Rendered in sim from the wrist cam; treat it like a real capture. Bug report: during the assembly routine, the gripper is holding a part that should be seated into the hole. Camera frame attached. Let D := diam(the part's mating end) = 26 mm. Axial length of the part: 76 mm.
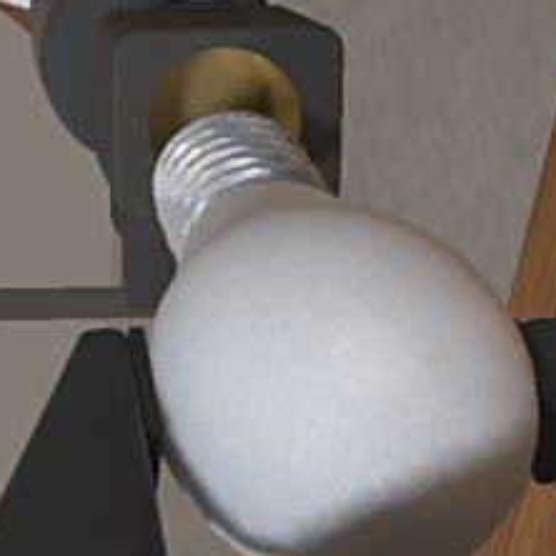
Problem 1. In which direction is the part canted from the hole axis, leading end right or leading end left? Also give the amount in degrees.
0°

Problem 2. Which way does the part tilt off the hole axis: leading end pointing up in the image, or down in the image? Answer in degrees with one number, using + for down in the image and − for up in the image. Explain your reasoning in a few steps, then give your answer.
Leading end at (228, 178)
50 mm back along its center line: (320, 364)
If it were straight, that would be at (328, 295)
The difference has a component of 72.9 px down in the image
At about 7.73 px/mm, that's 72.9 / 7.73 = 9.4 mm
Its rear end leans asin(9.4 / 50) = 11° that way, so its leading end points up in the image
Answer: -11

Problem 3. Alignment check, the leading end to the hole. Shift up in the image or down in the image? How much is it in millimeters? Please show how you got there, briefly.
Leading end at (228, 178), hole at (224, 123)
Gap along the axis ≈ 13.3 mm
Pushed straight in, it lands at (209, 156)
Its miss has a component of 33.6 px down in the image
Scale that way ≈ 5.49 px/mm
Offset = 33.6 / 5.49 = 6.1 mm
Answer: 6.1 mm up

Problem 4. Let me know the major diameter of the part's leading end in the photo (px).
144

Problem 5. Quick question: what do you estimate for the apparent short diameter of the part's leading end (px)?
124

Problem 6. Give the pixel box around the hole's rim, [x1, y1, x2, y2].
[148, 48, 299, 196]
